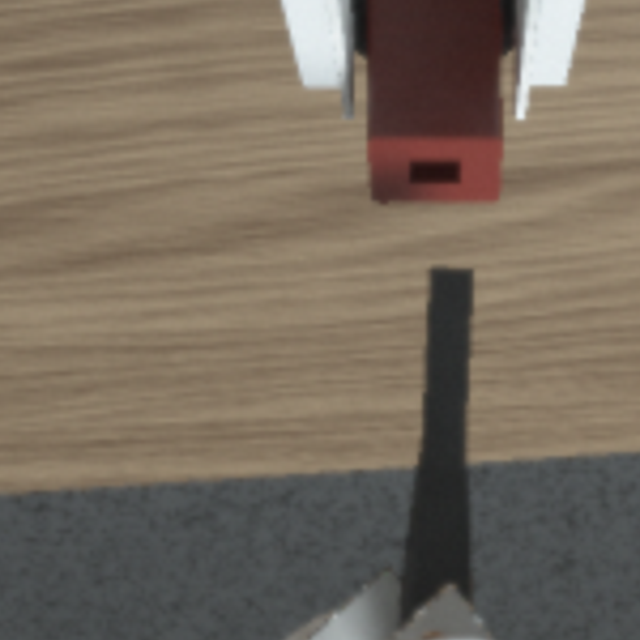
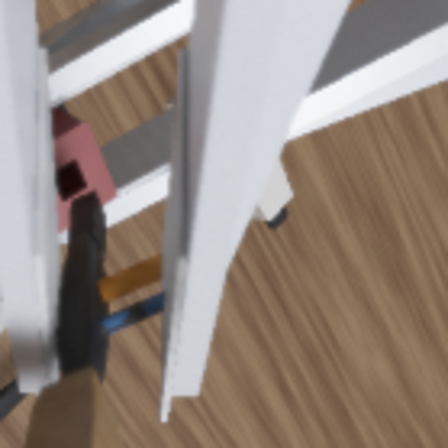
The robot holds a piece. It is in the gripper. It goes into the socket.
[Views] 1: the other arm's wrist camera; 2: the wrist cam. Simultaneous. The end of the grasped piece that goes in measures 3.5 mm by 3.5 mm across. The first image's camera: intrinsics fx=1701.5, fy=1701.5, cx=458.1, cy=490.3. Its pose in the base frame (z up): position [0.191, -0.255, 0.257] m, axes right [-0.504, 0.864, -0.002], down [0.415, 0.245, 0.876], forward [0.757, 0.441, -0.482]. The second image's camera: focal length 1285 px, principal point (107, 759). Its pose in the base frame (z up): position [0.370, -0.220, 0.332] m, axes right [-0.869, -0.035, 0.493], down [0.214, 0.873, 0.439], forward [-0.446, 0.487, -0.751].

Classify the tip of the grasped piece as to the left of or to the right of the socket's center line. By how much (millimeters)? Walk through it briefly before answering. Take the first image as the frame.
Tip at (451, 269), socket at (435, 172)
Gap along the axis ≈ 8.1 mm
Pushed straight in, it lands at (450, 177)
Its miss has a component of 15.5 px right
Scale that way ≈ 12.56 px/mm
Offset = 15.5 / 12.56 = 1.2 mm
Final answer: 1.2 mm right

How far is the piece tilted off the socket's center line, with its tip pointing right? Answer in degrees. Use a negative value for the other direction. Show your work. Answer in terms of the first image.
Tip at (451, 269)
20 mm back along its center line: (439, 523)
If it were straight, that would be at (455, 513)
The difference has a component of 15.4 px left
At about 13.0 px/mm, that's 15.4 / 13.0 = 1.2 mm
Its rear end leans asin(1.2 / 20) = 3° that way, so its tip points right
Final answer: +3

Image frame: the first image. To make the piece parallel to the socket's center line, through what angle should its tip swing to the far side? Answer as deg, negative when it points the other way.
+21
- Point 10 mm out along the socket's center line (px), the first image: (436, 287)
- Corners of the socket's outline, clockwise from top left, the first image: (409, 159), (460, 159), (460, 184), (410, 184)
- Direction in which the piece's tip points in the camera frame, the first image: [0.05, -1.00, -0.05]
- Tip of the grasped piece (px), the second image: (88, 207)
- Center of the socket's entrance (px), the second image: (69, 180)
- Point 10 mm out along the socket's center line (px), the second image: (95, 198)
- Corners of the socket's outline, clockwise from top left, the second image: (49, 174), (76, 158), (88, 187), (62, 203)
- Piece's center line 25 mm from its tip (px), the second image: (84, 287)
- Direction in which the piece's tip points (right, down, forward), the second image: [0.01, -0.67, 0.74]
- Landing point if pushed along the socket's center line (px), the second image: (67, 192)
